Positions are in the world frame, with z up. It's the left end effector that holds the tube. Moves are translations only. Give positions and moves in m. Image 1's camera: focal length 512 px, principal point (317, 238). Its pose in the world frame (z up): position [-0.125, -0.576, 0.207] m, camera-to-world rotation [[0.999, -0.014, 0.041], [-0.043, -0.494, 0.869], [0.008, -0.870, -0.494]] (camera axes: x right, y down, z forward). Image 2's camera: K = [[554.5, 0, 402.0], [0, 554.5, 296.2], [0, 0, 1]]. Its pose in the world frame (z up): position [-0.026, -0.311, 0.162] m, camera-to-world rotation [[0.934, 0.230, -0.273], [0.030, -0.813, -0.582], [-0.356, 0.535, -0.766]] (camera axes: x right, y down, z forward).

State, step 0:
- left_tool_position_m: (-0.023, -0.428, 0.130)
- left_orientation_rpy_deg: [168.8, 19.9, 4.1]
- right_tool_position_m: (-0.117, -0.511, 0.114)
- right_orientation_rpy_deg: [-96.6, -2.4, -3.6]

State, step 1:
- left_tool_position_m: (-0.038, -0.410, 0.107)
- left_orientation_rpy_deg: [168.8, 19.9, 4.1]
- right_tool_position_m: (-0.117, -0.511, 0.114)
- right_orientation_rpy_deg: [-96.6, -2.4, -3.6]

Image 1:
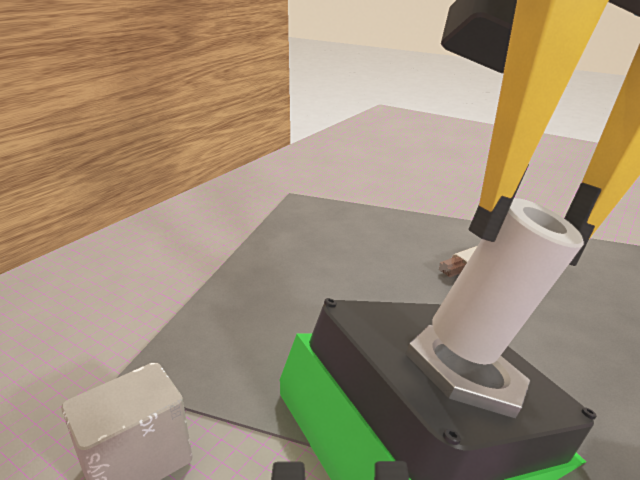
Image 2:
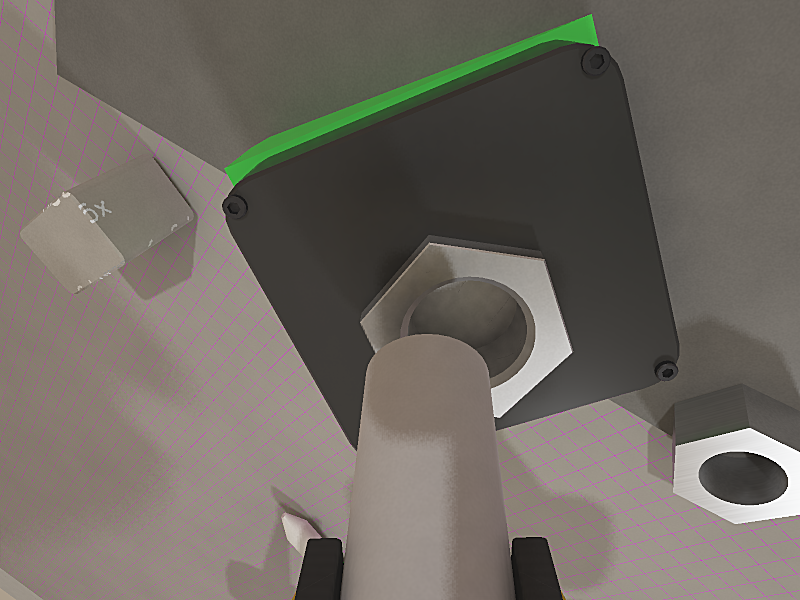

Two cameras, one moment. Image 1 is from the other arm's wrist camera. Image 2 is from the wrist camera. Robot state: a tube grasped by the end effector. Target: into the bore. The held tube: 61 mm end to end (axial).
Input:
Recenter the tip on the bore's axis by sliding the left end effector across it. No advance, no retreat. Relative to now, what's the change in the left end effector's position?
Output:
(0.010, 0.004, -0.004)
